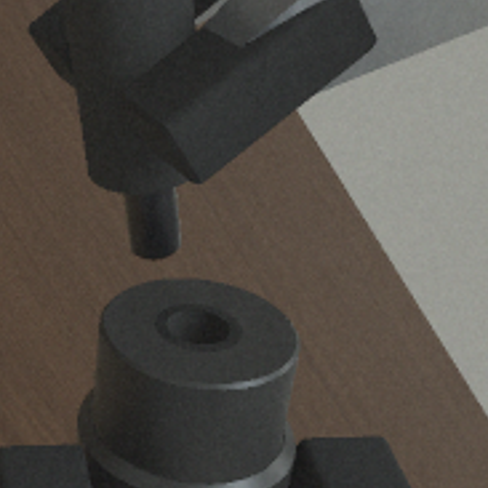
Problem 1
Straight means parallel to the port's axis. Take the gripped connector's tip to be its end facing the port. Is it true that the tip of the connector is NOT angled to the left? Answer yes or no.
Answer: yes

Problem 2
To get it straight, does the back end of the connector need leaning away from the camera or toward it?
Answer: Away from the camera

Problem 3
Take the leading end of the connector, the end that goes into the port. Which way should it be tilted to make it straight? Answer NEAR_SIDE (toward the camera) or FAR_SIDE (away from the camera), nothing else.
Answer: NEAR_SIDE

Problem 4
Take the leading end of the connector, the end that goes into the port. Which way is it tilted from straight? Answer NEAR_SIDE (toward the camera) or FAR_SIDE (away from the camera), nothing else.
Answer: FAR_SIDE

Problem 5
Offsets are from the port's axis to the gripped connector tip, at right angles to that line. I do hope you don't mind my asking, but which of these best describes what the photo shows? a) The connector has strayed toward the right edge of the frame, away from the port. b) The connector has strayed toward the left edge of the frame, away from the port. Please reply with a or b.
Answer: b

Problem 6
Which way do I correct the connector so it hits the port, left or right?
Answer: right

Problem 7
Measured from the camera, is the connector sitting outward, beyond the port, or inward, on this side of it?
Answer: Outward

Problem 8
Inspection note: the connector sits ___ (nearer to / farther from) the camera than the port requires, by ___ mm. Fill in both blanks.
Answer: Farther from, 9 mm
